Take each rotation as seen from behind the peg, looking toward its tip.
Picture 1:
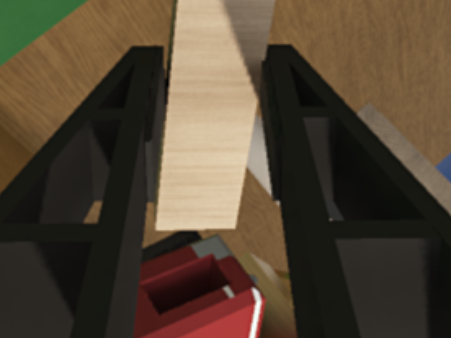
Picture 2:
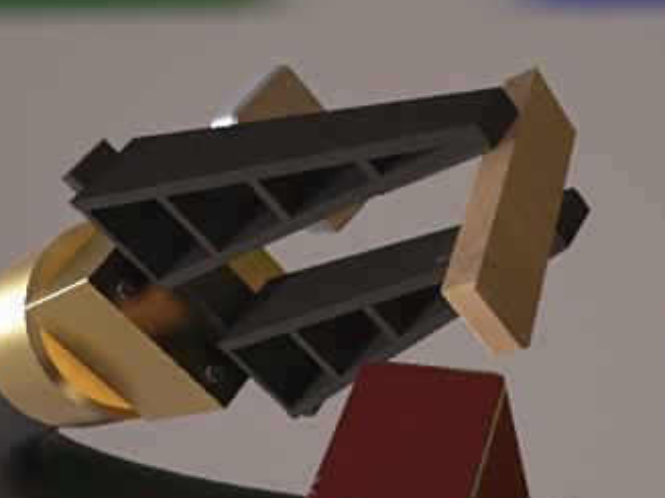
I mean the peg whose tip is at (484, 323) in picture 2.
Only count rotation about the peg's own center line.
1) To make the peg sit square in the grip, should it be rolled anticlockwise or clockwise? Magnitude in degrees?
Clockwise, 6°

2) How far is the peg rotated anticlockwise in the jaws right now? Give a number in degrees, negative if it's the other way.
6

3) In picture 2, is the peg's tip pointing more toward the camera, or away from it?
Toward
